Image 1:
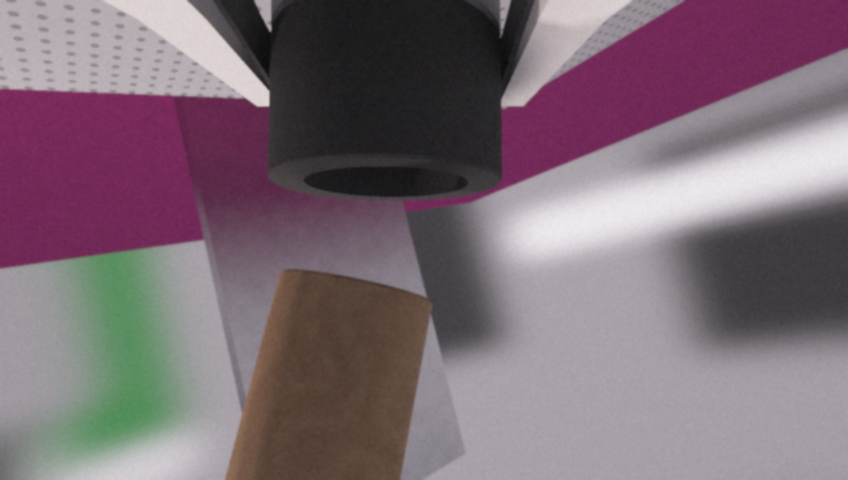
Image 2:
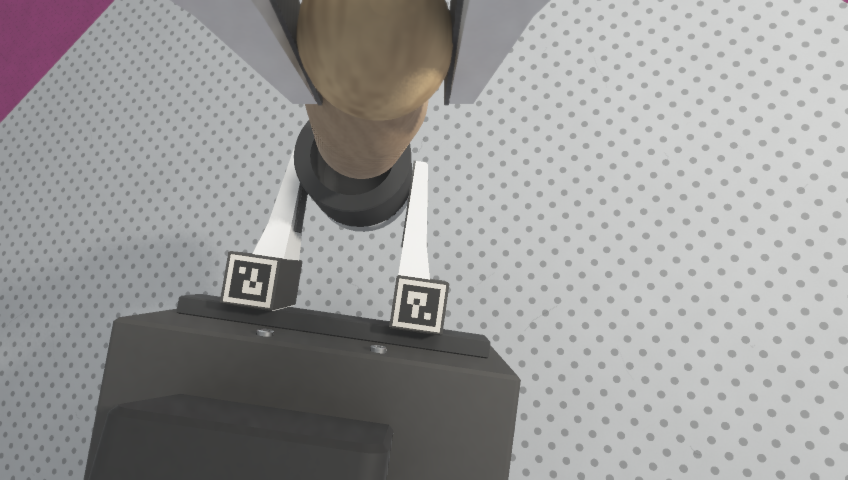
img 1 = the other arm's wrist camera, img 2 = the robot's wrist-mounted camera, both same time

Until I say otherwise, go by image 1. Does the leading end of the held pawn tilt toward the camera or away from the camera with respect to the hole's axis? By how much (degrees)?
8.5° away
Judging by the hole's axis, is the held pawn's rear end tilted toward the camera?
yes
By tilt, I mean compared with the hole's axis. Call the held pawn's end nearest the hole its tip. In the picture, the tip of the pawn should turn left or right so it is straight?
left
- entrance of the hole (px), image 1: (387, 184)
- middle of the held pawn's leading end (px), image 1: (357, 287)
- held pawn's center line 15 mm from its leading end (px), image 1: (336, 384)
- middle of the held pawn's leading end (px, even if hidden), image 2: (360, 134)
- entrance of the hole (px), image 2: (352, 154)
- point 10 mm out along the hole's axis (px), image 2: (347, 141)
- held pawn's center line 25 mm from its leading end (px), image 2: (364, 110)
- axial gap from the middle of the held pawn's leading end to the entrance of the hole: 16.5 mm
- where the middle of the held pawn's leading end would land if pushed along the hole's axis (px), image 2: (367, 156)
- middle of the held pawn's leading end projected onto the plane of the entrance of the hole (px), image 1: (358, 184)
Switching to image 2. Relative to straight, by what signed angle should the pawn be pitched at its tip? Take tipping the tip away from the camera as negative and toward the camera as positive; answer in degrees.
+13.6°
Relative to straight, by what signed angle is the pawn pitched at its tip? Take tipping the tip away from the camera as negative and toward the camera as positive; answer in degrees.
-13.6°
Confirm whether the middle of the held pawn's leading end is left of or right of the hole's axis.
right
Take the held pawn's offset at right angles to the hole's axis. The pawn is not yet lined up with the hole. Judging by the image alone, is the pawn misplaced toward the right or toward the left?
Toward the right
